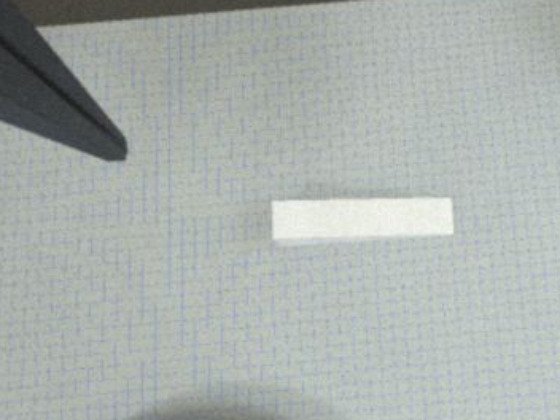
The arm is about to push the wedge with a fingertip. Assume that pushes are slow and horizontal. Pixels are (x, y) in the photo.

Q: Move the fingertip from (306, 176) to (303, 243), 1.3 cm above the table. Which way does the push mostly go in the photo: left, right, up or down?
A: down

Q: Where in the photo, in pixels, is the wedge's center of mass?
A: (344, 221)

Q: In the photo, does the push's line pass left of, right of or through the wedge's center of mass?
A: Left of it

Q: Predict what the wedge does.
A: It slides, and turns counterclockwise by about 30° (seen from above).
